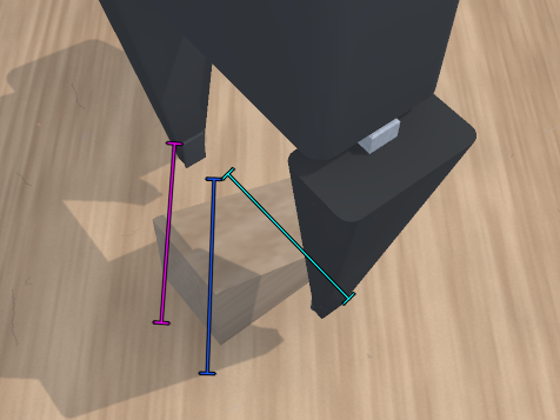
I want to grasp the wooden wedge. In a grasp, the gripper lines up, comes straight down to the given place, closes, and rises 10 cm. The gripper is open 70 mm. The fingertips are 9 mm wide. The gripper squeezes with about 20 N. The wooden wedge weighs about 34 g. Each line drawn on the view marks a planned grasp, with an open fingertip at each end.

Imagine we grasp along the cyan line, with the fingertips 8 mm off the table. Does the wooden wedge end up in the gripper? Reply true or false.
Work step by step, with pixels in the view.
Open fingertips: (227, 173) and (348, 298)
Way in: clear.
The fingers overlap it by 12 mm from their tips.
Width at the pads: 34 mm
Once gripped, the pads press on it head-on.
Weight: about 34 g
Center of mass: (252, 250), 16 mm horizontally from the middle of where it's gripped
The pads can hold that.
Answer: true
